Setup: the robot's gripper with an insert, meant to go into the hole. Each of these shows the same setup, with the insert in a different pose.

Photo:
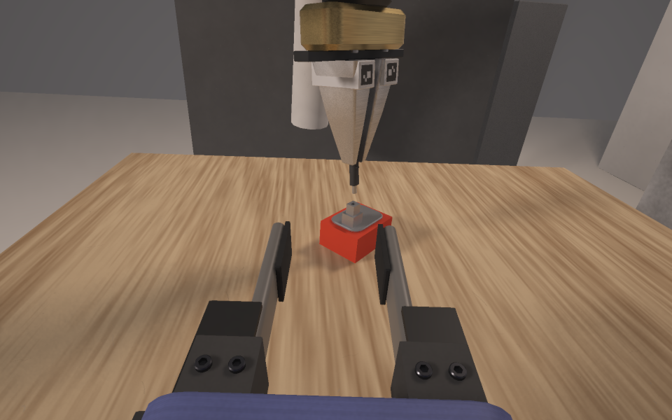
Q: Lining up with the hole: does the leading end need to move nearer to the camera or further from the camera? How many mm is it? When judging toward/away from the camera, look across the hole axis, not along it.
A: 3 mm nearer
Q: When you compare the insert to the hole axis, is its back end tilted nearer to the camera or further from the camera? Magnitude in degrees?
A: 4 degrees further

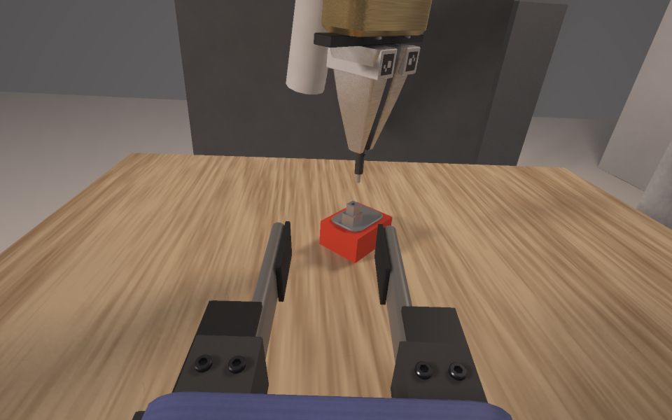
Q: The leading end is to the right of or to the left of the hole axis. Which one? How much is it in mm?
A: 2 mm right
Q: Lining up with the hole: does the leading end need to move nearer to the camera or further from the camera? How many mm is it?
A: 1 mm nearer
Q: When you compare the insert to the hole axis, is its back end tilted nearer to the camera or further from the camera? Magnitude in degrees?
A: 3 degrees further

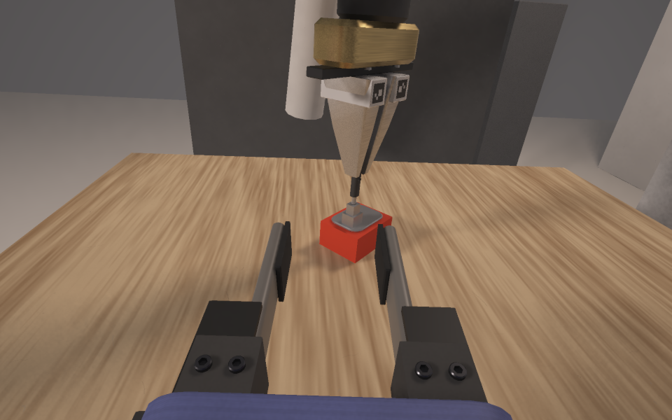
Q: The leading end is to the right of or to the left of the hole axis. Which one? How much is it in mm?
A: 0 mm
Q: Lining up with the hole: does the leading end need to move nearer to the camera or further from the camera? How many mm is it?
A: 0 mm
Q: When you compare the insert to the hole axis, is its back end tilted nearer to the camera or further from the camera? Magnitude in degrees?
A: 0 degrees

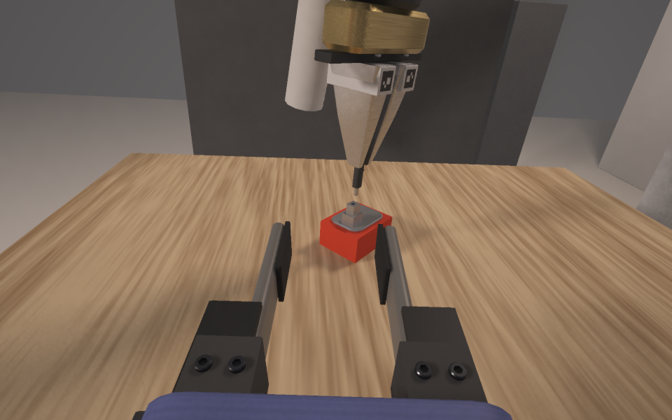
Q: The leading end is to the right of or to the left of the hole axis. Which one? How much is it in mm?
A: 1 mm right
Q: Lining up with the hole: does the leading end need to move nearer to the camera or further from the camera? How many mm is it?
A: 1 mm further
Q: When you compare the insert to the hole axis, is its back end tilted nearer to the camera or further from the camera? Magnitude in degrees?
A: 0 degrees

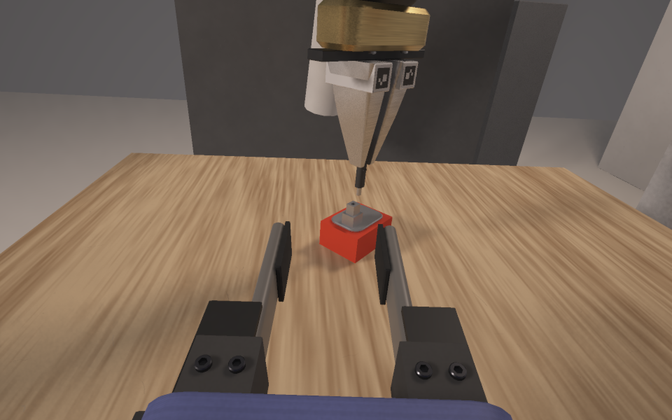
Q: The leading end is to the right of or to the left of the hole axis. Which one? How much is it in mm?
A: 3 mm right
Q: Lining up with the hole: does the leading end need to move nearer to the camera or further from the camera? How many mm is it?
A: 2 mm further
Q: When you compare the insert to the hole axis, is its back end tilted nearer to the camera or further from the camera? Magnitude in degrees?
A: 0 degrees

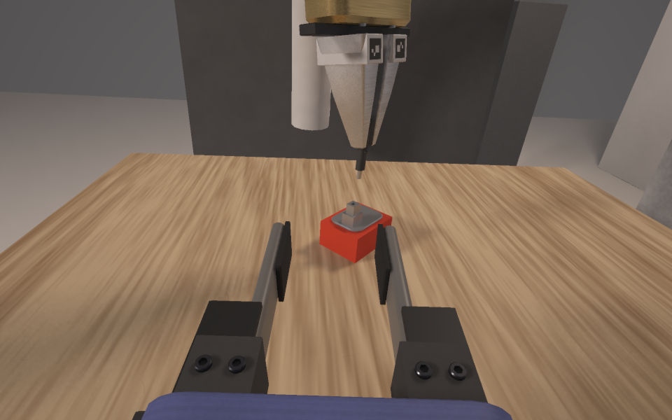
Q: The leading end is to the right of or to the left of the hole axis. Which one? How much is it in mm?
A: 2 mm right
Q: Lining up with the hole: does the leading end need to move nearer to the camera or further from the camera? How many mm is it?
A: 1 mm further
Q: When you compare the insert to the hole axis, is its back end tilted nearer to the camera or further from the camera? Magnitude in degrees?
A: 2 degrees further

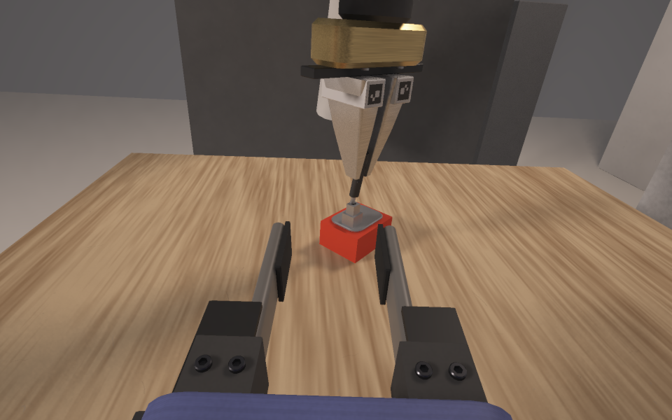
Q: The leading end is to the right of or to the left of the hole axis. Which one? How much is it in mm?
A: 1 mm left
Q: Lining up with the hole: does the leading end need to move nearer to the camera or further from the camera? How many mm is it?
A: 1 mm nearer
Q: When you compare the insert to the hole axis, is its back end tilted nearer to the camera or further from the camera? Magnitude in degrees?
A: 8 degrees nearer

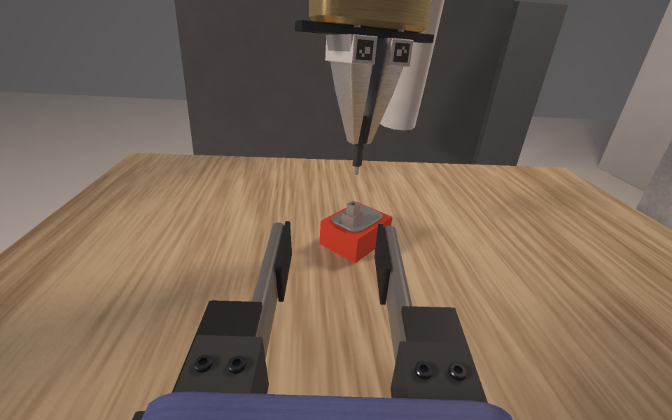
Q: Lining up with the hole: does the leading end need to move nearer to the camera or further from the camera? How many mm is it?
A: 10 mm nearer
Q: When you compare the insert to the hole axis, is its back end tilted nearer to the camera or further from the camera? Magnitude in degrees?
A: 4 degrees further
